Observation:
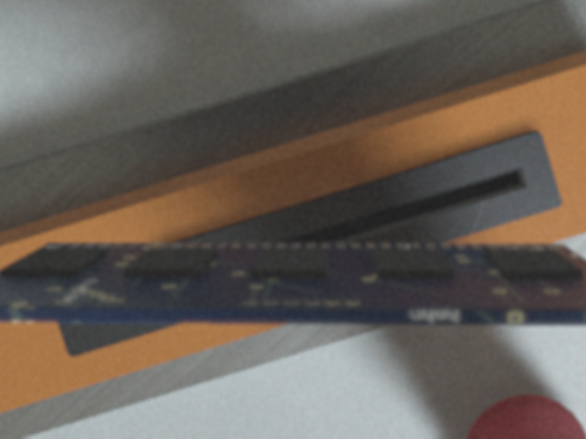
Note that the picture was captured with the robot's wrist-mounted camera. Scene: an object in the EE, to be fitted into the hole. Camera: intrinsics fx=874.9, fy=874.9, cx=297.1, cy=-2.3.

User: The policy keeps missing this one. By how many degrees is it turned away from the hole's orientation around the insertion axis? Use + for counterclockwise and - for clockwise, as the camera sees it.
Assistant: -17°
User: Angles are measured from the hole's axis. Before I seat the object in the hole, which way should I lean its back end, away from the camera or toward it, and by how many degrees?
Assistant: Away from the camera, by 9 degrees.
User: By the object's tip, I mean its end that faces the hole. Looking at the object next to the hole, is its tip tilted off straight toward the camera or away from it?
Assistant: Its tip is tilted off away from the camera.
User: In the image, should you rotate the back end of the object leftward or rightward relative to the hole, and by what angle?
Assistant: Rightward, 2°
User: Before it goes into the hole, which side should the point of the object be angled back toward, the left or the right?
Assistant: It should be angled back toward the left.
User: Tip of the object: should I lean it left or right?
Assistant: Left.
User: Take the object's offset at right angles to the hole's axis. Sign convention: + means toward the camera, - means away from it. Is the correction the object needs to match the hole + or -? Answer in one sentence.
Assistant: The correction is -.
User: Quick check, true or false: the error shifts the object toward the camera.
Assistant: True
